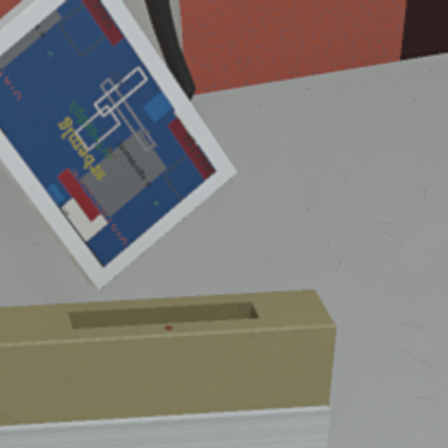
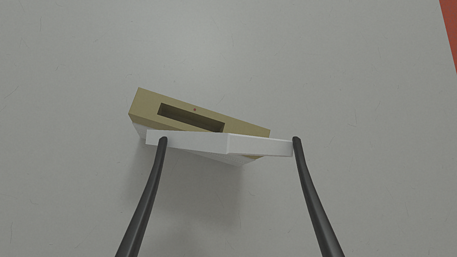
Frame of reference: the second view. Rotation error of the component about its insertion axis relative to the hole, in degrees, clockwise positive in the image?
-16
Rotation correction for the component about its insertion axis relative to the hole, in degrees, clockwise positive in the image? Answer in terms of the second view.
+16
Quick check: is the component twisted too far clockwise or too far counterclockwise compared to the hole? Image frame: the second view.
counterclockwise
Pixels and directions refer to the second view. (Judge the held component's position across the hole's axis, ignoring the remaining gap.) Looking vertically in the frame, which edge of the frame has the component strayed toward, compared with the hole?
The bottom edge
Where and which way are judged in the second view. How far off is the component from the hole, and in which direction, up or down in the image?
19.6 mm down
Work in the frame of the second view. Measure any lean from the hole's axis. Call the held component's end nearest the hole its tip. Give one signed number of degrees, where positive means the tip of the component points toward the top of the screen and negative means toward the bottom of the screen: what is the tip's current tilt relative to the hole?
10
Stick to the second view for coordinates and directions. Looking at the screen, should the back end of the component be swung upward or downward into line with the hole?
upward
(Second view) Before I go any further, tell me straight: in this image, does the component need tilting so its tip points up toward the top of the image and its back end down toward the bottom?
No
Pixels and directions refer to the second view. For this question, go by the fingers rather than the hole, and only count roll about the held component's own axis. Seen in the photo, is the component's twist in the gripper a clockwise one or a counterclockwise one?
It's a clockwise twist.
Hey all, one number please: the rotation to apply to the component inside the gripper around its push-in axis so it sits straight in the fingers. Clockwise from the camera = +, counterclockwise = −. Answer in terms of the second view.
-7°
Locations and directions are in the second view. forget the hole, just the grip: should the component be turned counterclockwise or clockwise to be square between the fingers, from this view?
counterclockwise
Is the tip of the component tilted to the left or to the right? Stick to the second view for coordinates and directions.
The tip is tilted to the left.
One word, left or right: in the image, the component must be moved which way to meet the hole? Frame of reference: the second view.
right
